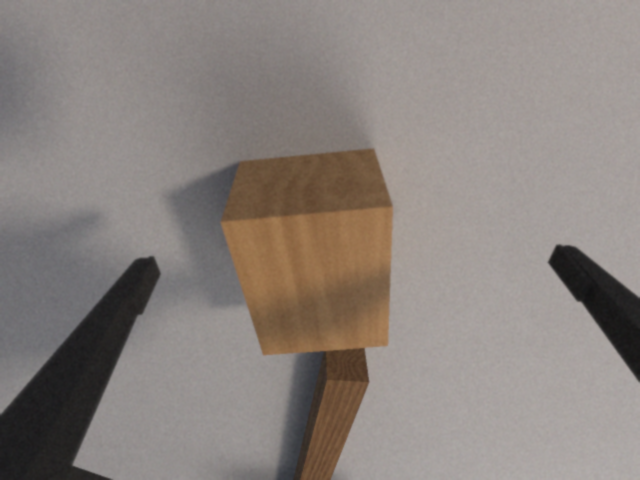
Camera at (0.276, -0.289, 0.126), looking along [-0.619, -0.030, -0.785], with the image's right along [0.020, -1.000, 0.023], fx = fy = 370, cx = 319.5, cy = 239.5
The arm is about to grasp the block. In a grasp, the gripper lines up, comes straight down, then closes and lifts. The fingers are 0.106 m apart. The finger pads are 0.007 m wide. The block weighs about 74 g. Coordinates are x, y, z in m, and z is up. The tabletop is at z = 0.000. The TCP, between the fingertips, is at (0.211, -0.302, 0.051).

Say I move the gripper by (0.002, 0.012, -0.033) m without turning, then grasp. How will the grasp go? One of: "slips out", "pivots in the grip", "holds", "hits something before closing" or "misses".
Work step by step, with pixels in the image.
Open fingertips: (151, 193) and (467, 184)
Their height above the table: 0.018 m
Way in: clear.
The fingers overlap it by 0.021 m from their tips.
Width at the pads: 0.049 m
Once gripped, the pads press on it head-on.
Weight: about 74 g
Center of mass: (316, 256), 0.030 m horizontally from the middle of where it's gripped
The pads can hold that.
Answer: holds
